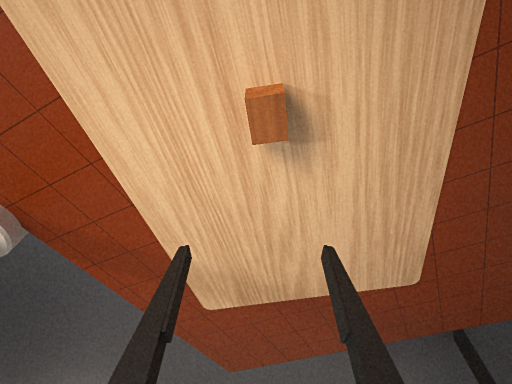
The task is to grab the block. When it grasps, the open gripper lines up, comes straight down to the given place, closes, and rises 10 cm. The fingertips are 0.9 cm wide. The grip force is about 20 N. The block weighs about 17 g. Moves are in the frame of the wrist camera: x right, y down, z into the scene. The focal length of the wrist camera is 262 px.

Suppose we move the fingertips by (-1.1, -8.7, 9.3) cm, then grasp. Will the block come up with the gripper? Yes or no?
No
